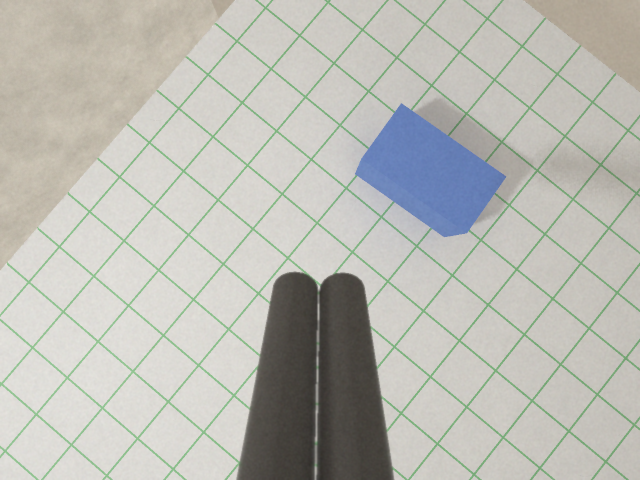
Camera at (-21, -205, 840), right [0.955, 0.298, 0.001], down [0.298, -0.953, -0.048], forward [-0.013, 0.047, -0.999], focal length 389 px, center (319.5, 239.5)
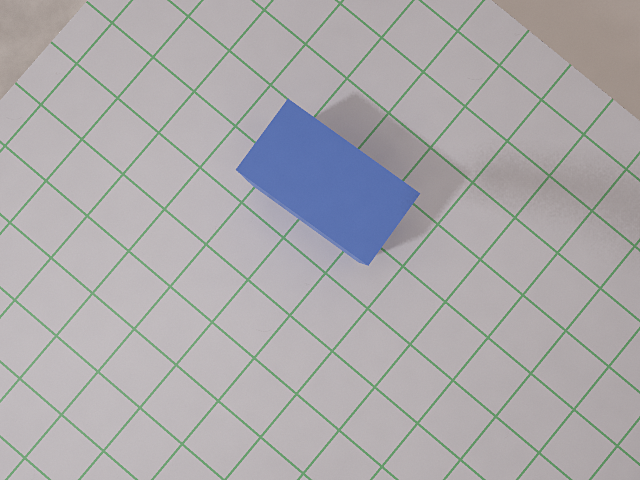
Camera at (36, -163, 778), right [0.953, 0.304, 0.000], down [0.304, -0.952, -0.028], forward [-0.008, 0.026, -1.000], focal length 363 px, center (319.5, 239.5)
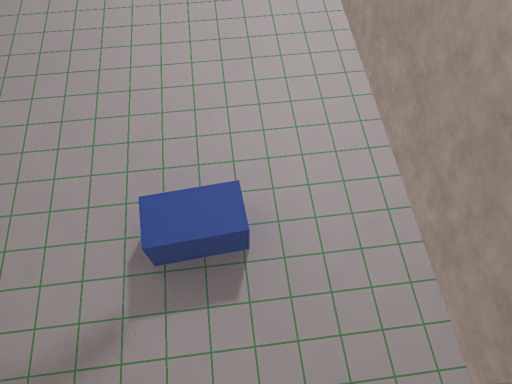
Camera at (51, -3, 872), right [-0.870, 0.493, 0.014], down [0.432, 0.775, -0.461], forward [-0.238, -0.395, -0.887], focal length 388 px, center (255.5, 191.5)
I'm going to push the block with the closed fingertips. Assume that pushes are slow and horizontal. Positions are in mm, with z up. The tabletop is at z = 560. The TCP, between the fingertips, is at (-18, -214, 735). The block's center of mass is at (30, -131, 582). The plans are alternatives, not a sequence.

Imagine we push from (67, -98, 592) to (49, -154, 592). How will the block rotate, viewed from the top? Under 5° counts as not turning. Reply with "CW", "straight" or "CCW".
CW

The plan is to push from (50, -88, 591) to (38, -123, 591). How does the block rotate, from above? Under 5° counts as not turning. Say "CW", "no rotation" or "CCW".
CW

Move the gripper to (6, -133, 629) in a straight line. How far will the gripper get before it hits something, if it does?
All the way

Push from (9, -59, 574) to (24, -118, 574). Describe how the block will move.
It slides, and turns counterclockwise by about 35° (seen from above).

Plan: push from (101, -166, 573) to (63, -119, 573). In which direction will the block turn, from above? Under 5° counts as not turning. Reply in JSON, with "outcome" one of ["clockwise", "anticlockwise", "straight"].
{"outcome": "anticlockwise"}

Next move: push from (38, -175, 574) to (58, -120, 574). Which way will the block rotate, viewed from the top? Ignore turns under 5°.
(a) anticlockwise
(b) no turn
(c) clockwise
a
